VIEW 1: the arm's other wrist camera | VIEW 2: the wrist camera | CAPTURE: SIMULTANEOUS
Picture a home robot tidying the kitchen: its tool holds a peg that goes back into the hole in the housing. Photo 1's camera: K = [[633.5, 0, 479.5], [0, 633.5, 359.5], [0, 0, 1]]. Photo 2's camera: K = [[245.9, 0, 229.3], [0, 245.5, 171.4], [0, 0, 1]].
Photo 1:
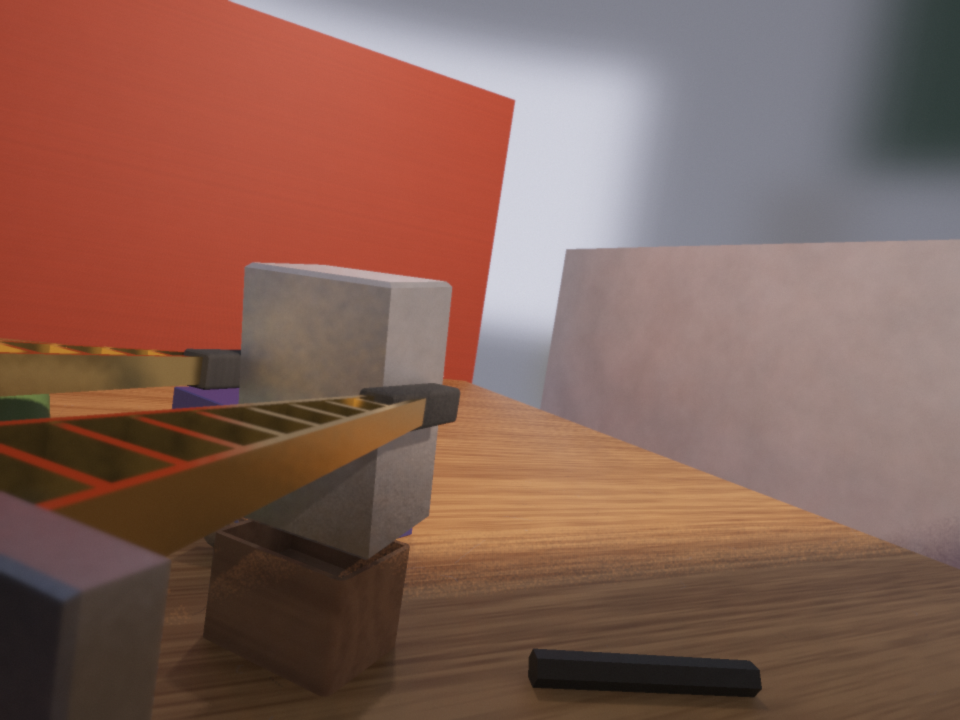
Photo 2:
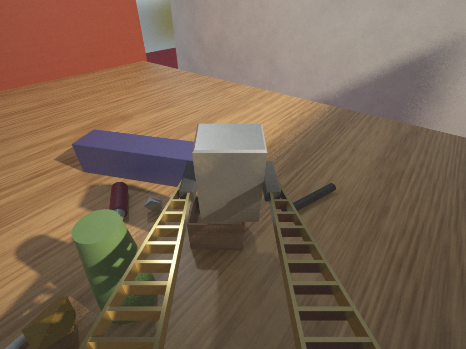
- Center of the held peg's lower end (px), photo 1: (334, 518)
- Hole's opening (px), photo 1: (315, 538)
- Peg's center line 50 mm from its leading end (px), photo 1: (348, 331)
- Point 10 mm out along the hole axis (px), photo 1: (320, 504)
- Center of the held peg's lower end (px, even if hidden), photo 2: (229, 207)
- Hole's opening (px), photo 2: (217, 209)
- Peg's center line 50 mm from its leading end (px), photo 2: (229, 155)
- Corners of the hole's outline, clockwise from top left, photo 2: (194, 196), (242, 198), (242, 224), (188, 222)
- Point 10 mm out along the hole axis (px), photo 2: (216, 200)
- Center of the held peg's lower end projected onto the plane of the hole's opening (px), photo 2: (229, 216)
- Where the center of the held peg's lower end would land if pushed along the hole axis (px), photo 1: (328, 557)
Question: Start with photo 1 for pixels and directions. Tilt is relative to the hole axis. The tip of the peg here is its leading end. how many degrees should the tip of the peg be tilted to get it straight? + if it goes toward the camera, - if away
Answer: +5°
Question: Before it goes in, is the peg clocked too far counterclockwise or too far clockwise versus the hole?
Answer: counterclockwise
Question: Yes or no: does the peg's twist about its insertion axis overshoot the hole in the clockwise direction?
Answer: No
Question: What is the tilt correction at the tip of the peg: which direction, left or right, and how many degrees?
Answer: Left, 3°
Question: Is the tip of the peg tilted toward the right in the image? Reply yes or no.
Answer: yes
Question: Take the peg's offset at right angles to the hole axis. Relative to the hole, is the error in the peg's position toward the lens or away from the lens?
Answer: Toward the lens
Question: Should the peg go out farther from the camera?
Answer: Yes
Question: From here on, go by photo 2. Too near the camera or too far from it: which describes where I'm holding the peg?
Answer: Too near the camera.
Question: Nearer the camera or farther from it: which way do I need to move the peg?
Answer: Farther from it.
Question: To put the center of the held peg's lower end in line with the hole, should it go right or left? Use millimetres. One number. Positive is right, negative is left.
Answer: -10.1
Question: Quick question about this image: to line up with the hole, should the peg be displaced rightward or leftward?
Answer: It should be displaced leftward.
